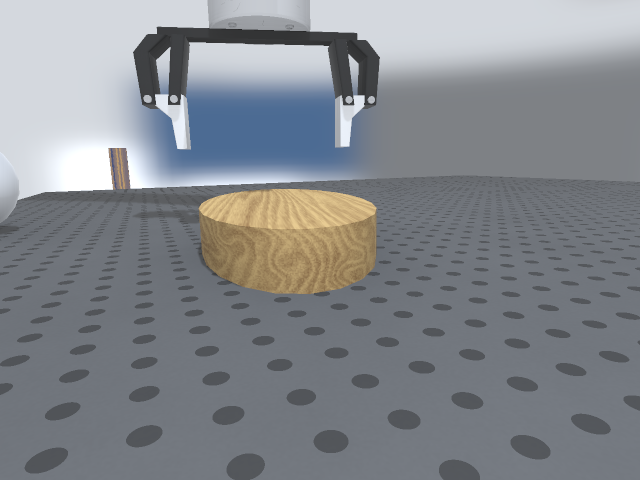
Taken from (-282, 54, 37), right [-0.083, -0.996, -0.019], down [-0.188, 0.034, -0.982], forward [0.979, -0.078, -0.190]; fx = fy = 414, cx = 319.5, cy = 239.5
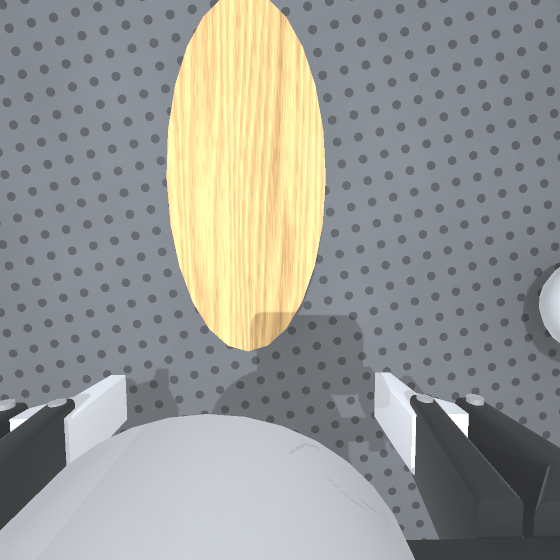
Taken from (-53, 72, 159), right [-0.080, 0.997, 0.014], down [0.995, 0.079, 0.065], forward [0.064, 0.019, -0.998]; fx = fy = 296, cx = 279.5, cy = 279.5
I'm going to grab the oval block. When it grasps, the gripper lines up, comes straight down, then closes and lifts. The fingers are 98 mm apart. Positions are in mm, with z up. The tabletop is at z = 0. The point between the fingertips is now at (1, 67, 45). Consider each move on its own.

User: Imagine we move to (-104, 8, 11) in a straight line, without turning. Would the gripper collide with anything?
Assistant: Yes.

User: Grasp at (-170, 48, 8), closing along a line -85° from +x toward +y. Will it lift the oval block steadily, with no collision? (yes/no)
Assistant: no

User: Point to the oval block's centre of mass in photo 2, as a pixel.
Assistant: (248, 183)
